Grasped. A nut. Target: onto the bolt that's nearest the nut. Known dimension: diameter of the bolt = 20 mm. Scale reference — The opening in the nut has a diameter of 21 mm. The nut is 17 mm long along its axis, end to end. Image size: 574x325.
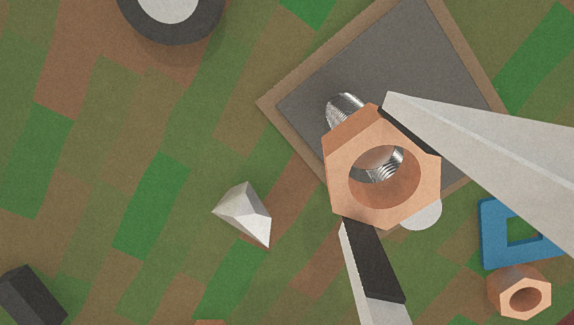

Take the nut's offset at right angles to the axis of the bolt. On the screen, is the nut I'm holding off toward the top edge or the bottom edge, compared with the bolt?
top
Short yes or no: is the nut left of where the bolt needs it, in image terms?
Yes
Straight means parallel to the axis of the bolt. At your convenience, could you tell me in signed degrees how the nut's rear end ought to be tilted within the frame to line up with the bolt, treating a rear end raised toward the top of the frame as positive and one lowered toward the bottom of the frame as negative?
+3°
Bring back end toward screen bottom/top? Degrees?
Toward screen top, 3°
